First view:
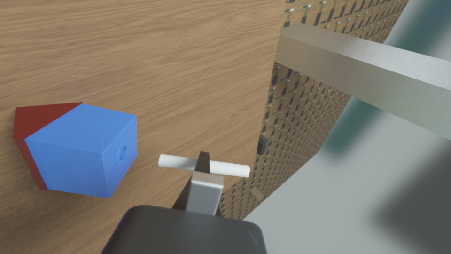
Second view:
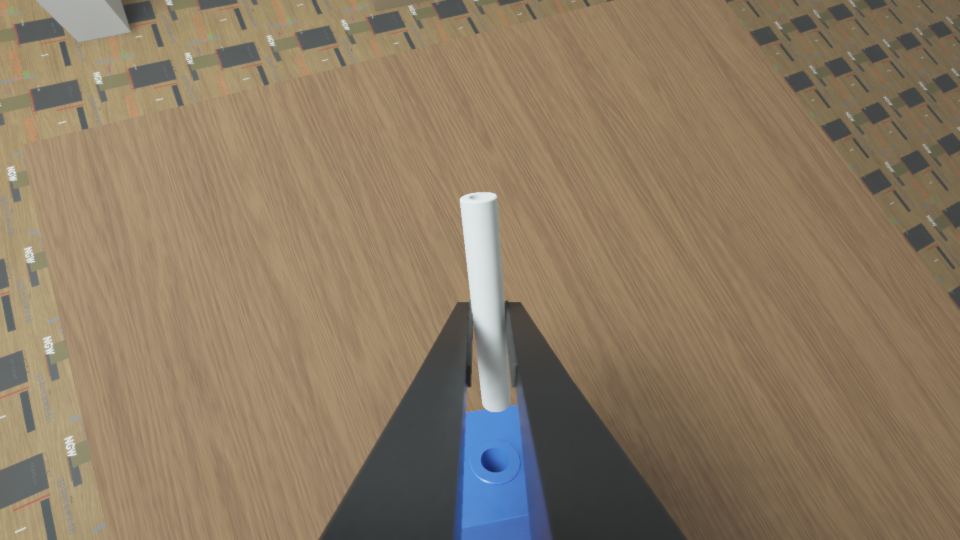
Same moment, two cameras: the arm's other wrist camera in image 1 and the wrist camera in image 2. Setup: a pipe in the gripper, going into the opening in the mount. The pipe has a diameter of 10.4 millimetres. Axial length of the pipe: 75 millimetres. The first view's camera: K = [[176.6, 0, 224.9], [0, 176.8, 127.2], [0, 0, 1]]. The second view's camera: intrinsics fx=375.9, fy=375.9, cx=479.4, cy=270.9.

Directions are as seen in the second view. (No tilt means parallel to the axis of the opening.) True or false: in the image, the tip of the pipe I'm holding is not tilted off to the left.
True

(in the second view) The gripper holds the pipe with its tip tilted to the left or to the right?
The tip is tilted to the right.

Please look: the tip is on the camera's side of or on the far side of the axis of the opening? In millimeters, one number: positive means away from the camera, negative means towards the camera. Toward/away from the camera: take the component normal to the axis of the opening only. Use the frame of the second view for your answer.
0.0

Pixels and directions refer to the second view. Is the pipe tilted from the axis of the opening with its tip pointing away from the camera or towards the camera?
Away

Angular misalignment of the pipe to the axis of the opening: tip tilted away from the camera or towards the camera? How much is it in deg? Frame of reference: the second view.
Away, 2°

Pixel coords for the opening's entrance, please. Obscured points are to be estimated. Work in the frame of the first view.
(123,153)

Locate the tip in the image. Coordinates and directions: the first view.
(160,160)

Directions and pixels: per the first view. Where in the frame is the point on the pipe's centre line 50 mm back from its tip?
(219,167)

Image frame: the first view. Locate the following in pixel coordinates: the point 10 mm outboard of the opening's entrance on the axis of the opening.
(135,155)

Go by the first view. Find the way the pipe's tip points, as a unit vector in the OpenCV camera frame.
[-0.99, -0.14, -0.07]

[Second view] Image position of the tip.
(496,401)

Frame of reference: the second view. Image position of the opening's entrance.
(495,459)

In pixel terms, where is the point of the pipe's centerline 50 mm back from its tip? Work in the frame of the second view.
(485,278)

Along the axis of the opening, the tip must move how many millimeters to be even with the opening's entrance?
30.1 mm

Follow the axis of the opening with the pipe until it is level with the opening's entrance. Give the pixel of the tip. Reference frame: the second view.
(495,459)

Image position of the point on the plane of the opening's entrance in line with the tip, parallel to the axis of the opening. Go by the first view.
(123,153)
